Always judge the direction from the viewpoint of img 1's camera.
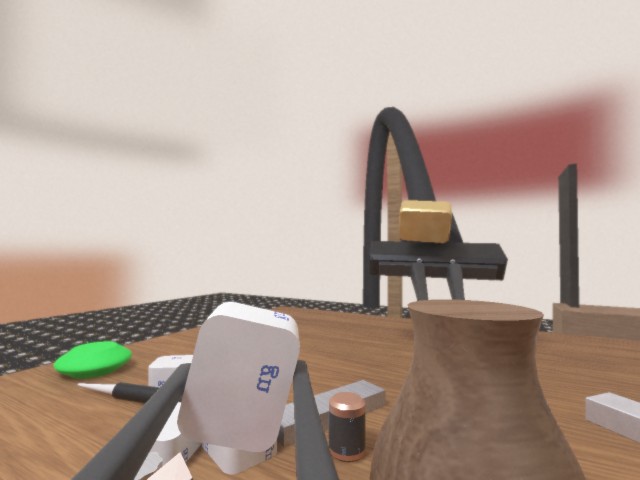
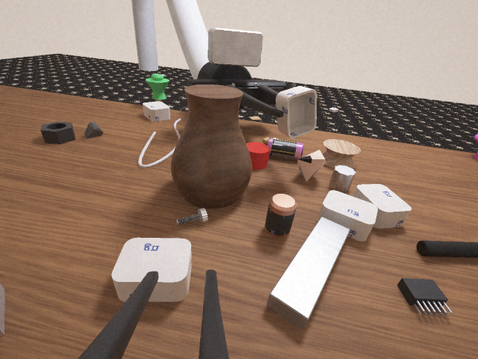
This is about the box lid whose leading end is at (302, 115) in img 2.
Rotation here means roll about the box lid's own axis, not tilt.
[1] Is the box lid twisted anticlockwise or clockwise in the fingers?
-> Clockwise
